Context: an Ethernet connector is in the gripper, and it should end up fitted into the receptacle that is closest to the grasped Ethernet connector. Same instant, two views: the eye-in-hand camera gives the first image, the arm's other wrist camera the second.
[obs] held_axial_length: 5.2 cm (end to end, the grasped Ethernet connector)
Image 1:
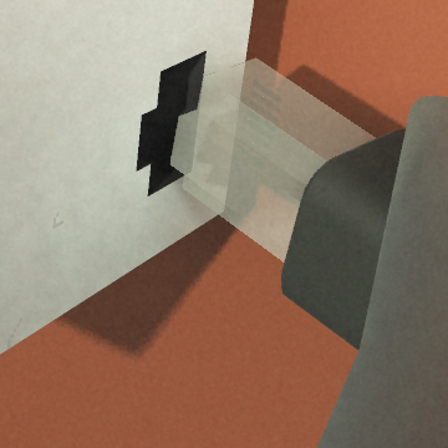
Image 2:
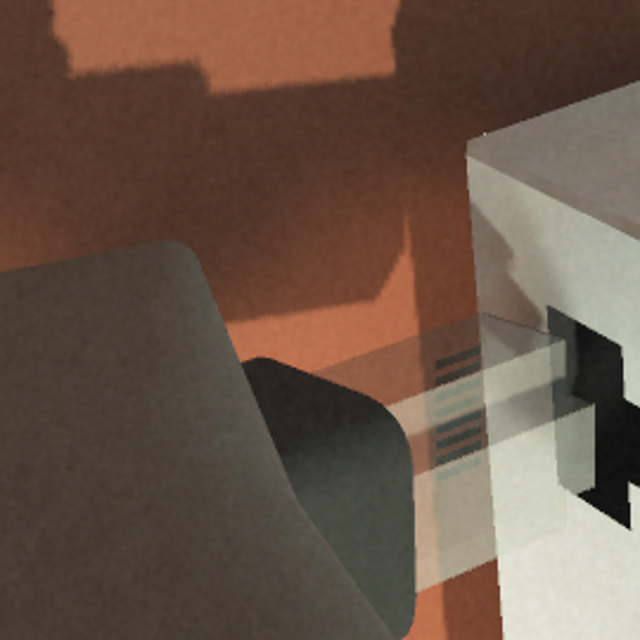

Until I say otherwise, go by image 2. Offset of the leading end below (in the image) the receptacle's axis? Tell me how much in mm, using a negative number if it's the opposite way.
-1.3
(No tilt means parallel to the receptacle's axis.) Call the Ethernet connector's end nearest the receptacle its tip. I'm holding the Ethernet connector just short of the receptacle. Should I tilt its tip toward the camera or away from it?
Toward the camera.
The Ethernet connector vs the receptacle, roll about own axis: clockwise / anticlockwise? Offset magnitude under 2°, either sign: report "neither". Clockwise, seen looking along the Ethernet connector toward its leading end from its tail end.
anticlockwise
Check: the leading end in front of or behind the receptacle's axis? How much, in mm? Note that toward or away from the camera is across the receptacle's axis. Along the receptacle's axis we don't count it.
behind, 2.3 mm
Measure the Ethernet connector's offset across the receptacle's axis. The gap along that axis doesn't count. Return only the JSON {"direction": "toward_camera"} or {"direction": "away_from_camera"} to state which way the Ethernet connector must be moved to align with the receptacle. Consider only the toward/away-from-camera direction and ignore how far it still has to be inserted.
{"direction": "toward_camera"}
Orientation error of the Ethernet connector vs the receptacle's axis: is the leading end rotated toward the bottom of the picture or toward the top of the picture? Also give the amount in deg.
0°
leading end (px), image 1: (216, 122)
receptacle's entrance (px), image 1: (176, 124)
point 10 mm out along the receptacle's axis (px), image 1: (273, 164)
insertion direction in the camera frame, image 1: [-0.87, -0.40, 0.29]
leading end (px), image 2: (526, 418)
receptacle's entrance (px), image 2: (588, 417)
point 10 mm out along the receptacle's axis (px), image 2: (442, 476)
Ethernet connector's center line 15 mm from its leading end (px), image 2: (331, 495)
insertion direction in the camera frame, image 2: [0.88, -0.32, 0.35]
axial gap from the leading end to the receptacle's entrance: 2.4 mm
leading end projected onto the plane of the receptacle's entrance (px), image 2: (561, 404)
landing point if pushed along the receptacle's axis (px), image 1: (194, 112)
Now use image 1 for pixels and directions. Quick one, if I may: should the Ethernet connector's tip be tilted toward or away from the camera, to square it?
Toward
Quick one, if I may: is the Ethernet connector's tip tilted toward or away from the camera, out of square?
Away
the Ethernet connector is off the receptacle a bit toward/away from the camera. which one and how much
away, 2.2 mm
